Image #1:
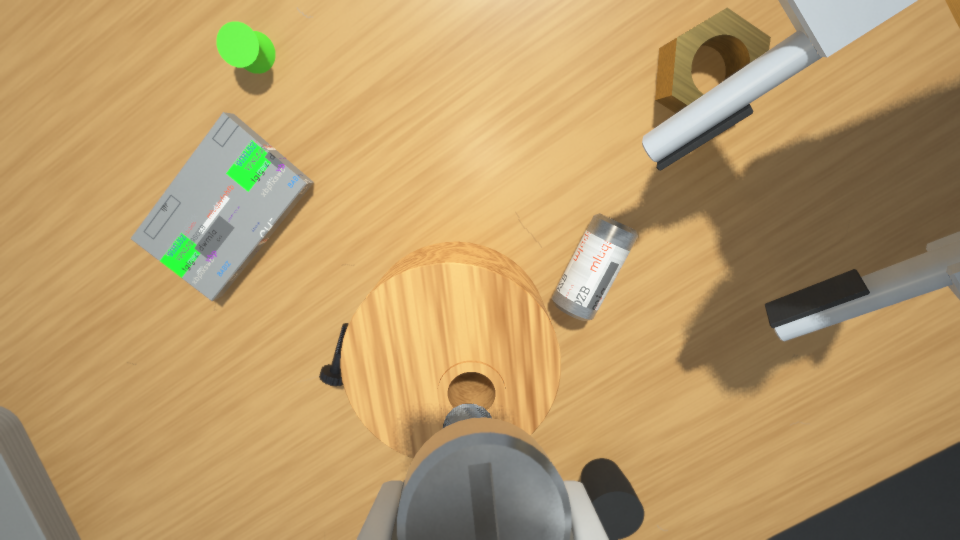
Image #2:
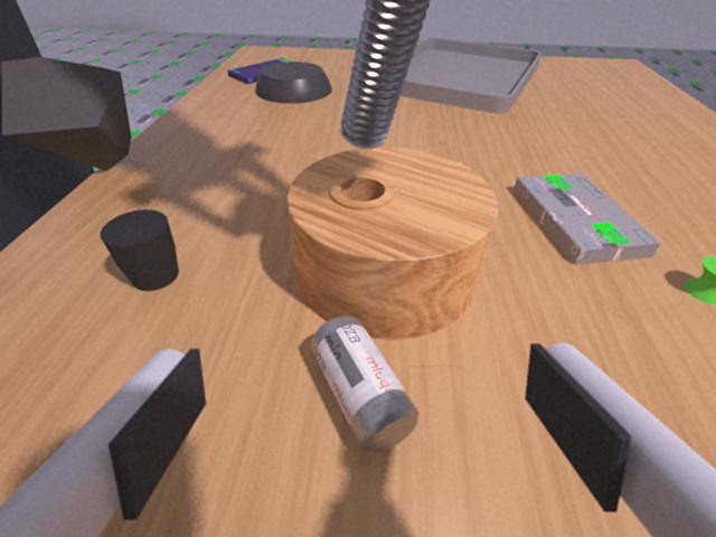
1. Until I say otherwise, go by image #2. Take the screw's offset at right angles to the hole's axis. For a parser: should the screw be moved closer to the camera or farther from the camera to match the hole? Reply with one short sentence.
It should be moved closer to the camera.

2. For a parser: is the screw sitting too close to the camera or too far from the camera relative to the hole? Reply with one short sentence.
It is too far from the camera.

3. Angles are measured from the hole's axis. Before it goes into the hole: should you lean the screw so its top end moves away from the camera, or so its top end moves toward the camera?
away

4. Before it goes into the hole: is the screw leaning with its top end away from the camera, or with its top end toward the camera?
toward

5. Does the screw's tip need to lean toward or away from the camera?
It needs to lean toward the camera.

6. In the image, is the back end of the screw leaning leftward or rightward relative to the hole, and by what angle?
Rightward, 11.3°

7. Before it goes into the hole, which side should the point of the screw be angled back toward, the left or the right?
It should be angled back toward the right.

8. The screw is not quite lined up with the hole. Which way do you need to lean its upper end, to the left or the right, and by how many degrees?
To the left, 11.3°
